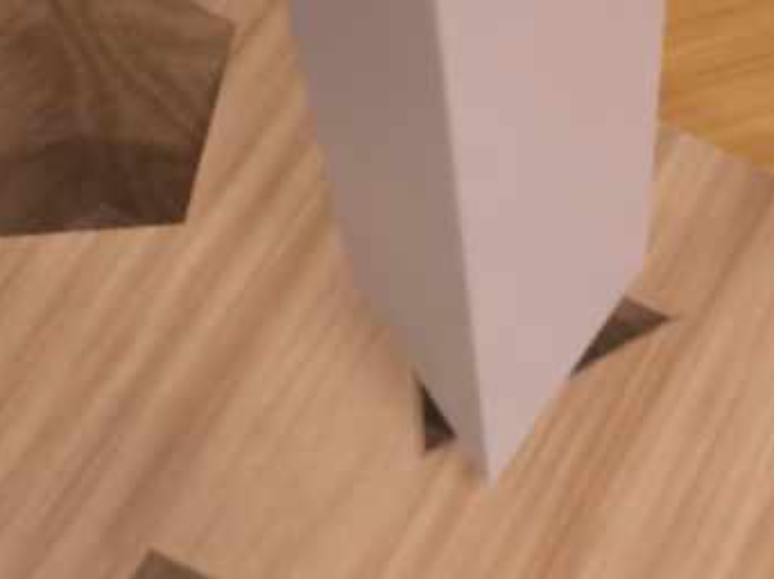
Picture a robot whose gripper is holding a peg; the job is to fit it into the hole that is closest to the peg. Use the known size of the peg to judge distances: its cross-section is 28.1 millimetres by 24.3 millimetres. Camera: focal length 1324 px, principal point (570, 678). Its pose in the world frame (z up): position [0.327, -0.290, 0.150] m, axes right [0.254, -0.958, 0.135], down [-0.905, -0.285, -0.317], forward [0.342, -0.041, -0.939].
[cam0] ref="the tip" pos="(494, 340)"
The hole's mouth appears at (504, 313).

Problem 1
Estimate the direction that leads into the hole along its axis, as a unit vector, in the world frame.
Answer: [0.00, 0.00, -1.00]
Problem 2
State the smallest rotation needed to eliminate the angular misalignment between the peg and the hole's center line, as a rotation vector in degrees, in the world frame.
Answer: [8, -1, 0]
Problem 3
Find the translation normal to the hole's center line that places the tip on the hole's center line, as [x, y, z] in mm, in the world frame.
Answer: [4.7, 0.2, 0.0]
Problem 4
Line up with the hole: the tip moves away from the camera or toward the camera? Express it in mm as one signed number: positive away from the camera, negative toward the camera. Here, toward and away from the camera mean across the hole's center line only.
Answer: 4.7
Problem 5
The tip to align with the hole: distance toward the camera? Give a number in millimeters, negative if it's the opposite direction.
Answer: -4.7
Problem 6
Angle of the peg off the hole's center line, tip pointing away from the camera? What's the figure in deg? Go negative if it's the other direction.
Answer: -2.5
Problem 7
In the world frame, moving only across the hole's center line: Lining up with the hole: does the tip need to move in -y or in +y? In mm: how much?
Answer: +y, 0.2 mm
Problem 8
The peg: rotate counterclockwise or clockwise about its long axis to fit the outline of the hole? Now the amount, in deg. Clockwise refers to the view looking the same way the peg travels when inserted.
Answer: Clockwise, 24.7°
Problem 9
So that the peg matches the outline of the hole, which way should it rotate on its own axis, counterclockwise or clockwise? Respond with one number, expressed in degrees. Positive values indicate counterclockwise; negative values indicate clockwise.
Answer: -24.7
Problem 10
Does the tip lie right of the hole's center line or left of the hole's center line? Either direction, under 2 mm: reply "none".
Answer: none
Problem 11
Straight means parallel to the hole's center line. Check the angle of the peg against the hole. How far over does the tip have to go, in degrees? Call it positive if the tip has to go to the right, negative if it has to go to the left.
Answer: -8.1°
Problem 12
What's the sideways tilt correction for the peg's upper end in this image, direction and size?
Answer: Right, 8.1°
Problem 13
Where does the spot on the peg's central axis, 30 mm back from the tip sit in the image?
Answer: (472, 83)
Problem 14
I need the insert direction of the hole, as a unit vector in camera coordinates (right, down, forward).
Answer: [-0.13, 0.32, 0.94]
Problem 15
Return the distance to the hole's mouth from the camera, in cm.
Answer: 13.1 cm
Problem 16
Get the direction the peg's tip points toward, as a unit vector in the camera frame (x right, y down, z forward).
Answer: [0.00, 0.38, 0.93]
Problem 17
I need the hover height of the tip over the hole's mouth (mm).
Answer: 2.3 mm
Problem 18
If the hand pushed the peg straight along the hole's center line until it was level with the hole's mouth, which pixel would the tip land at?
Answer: (492, 354)
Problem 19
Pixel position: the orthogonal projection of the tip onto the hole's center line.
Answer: (506, 299)
